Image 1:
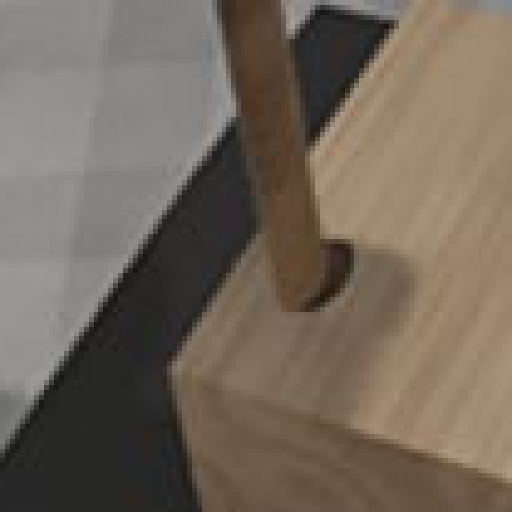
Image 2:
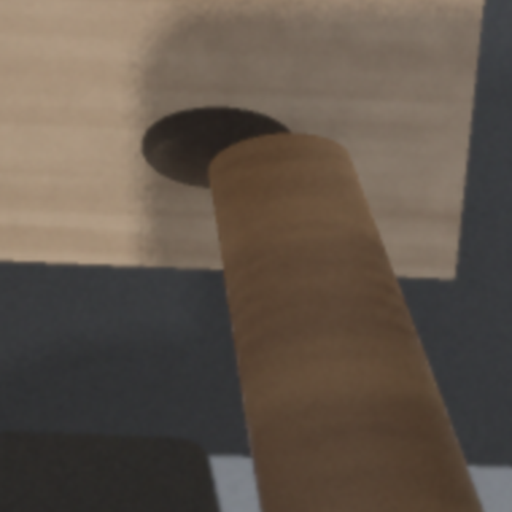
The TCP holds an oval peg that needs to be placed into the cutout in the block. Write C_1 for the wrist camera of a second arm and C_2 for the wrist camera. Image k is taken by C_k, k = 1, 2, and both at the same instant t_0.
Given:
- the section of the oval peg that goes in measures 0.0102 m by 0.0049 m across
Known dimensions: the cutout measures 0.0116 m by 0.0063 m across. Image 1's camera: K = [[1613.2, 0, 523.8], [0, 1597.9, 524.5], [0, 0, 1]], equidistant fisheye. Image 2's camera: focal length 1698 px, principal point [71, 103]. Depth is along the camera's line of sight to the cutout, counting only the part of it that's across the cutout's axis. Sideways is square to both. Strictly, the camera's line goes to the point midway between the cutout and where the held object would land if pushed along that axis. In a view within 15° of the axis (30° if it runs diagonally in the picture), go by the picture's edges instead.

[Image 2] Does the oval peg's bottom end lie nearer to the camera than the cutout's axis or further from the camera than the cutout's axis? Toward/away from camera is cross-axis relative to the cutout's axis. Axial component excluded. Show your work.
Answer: Image 2: tip at [278, 162], cutout at [220, 148]
Image 1: tip at [303, 282], cutout at [321, 274]
Let g be the gap along the axis, d the offset away from image 2's camera, and s the offset to the right in image 2
s ≈ 3.6 mm
In image 2 it looks 2.2 mm out along the axis: 0.29 g + 0.96 d - 0.05 s = 2.2
In image 1 it looks -0.7 mm out along the axis: 0.67 g + 0.08 d - 0.74 s = -0.7
Solving: g = 2.7 mm, d = 1.7 mm
=> Further
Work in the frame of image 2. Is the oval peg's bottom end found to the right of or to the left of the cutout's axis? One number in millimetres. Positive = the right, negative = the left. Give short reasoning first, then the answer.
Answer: Tip at [278, 162], cutout at [220, 148]
Gap along the axis ≈ 2.8 mm
Pushed straight in, it lands at [274, 151]
Its miss has a component of 49.9 px to the right
Scale that way ≈ 13.71 px/mm
Offset = 49.9 / 13.71 = 3.6 mm
=> +3.6
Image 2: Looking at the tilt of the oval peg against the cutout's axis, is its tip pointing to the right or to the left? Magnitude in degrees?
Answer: Right, 3°
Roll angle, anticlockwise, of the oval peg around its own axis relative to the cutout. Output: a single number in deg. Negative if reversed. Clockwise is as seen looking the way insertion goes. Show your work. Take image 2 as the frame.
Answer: Across its tip, its midline runs from [217, 168] to [339, 157]
Matched to the cutout, that would run from [217, 159] to [339, 165]
So it's rolled about 9° anticlockwise
=> +9
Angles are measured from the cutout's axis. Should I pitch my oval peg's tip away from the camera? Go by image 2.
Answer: Yes.
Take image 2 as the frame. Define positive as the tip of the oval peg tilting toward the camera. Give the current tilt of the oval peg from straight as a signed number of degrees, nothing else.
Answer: 4
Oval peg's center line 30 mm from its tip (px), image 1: [260, 65]
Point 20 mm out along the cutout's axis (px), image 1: [309, 143]
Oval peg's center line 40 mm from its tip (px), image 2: [355, 453]
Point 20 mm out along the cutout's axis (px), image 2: [246, 236]
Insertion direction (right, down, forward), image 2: [0.00, -0.25, 0.97]
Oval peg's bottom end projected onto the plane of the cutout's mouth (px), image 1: [305, 299]
